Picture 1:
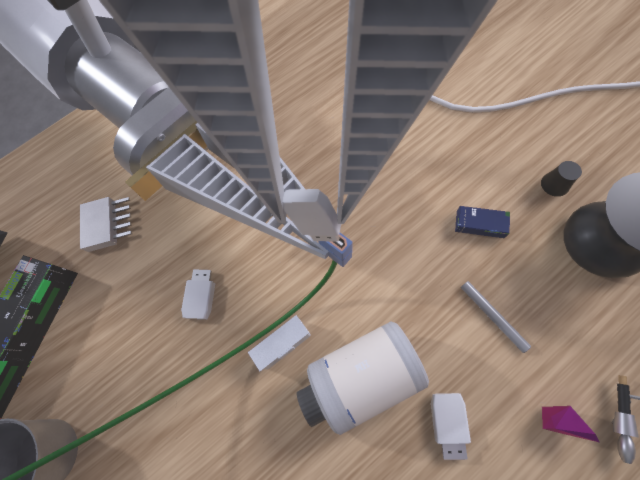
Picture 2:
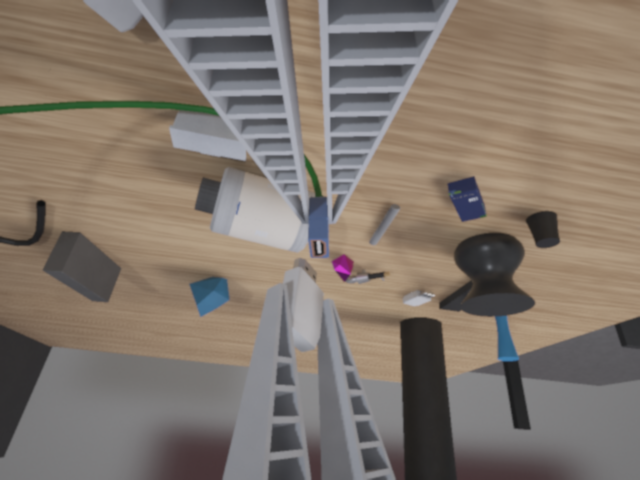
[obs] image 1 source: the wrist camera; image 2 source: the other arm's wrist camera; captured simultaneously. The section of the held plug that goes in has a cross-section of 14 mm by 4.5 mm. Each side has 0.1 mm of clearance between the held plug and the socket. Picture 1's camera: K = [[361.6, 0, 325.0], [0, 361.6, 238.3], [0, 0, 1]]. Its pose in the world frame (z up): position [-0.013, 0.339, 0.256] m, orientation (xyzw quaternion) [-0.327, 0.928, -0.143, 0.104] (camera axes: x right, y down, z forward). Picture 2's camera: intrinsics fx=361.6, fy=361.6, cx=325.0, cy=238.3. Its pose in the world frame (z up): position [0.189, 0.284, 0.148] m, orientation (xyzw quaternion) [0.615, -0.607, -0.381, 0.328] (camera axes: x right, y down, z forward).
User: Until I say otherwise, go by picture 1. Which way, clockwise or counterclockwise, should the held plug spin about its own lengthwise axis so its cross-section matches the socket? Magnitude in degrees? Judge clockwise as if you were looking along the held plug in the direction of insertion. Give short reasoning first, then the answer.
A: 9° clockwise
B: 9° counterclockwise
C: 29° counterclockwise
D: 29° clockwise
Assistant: Across its tip, its midline runs from (314, 237) to (339, 238)
Matched to the socket, that would run from (317, 231) to (336, 243)
So it's rolled about 29° counterclockwise
Answer: D
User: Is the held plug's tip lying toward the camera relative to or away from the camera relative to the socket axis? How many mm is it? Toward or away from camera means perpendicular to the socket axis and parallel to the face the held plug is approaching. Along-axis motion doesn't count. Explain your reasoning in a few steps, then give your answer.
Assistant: Picture 1: tip at (326, 237), socket at (334, 238)
Picture 2: tip at (307, 267), socket at (318, 248)
Let g be the gap along the axis, d the offset away from picture 1's camera, and s the offset to the right in picture 1
s ≈ -3.9 mm
In picture 1 it looks 0.6 mm out along the axis: 0.4 g + 0.92 d + 0.02 s = 0.6
In picture 2 it looks 8.4 mm out along the axis: 0.88 g - 0.36 d + 0.32 s = 8.4
Solving: g = 9.6 mm, d = -3.4 mm
Answer: 3.4 mm toward
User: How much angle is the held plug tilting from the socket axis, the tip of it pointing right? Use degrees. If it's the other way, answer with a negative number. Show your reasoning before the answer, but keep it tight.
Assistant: Tip at (326, 237)
30 mm back along its center line: (306, 204)
If it were straight, that would be at (323, 211)
The difference has a component of 16.0 px left
At about 2.23 px/mm, that's 16.0 / 2.23 = 7.2 mm
Its tail end leans asin(7.2 / 30) = 14° that way, so its tip points right
Answer: 14
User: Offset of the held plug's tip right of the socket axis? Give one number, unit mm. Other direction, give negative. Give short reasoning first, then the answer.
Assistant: Tip at (326, 237), socket at (334, 238)
Gap along the axis ≈ 9.6 mm
Pushed straight in, it lands at (327, 244)
Its miss has a component of 7.2 px left
Scale that way ≈ 1.83 px/mm
Offset = 7.2 / 1.83 = 3.9 mm
Answer: -3.9
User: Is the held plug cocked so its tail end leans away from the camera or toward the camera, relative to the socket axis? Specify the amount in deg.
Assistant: 10° away
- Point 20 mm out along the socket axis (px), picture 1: (332, 222)
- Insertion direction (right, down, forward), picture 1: [0.06, 0.39, 0.92]
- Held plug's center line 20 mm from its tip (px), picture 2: (302, 303)
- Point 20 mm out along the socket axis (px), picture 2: (318, 288)
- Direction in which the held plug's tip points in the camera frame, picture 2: [0.07, -0.68, 0.73]
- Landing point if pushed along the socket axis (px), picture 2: (307, 248)
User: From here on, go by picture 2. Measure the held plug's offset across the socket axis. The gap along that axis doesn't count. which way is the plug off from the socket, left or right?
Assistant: left
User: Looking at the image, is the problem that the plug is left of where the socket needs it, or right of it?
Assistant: It's left of it.
